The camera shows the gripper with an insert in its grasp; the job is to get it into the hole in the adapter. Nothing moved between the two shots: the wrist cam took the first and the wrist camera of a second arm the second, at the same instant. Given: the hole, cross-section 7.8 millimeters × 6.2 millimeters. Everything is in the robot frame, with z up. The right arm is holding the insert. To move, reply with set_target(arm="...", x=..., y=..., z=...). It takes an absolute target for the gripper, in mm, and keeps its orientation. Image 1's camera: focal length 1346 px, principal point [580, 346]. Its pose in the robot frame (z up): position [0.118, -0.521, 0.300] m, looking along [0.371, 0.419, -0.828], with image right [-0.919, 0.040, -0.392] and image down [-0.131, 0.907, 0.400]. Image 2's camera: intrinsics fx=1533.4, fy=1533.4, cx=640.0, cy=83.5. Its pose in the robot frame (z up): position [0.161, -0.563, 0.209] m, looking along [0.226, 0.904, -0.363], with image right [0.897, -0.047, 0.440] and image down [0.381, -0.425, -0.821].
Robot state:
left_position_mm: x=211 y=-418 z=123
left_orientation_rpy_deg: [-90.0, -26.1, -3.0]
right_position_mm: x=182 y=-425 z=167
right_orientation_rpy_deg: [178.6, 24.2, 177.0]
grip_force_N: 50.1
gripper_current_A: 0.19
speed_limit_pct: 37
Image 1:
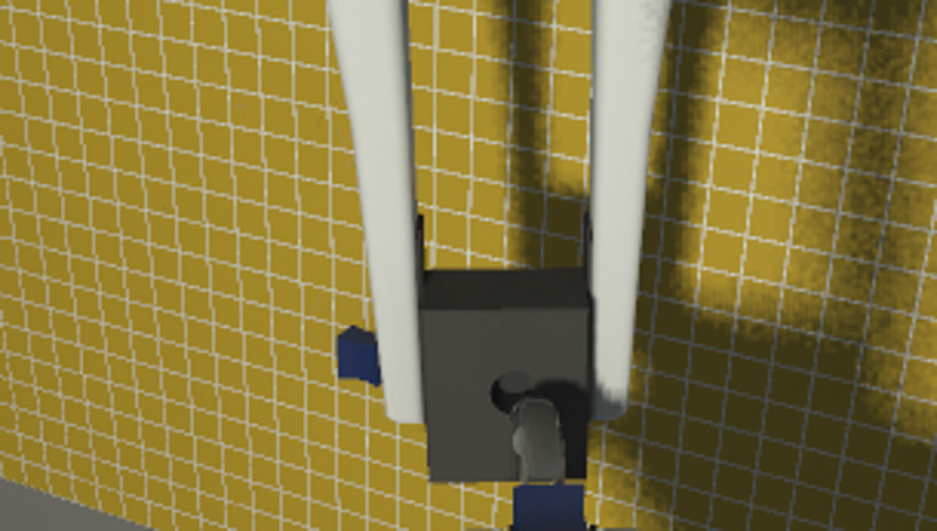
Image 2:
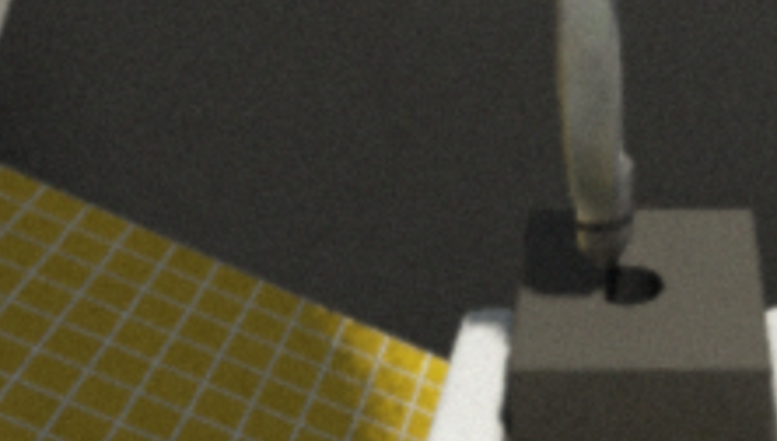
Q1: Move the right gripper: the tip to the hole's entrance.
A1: set_target(arm="right", x=185, y=-426, z=166)
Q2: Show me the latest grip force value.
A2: 50.1 N
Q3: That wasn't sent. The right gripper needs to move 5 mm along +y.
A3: set_target(arm="right", x=182, y=-420, z=167)
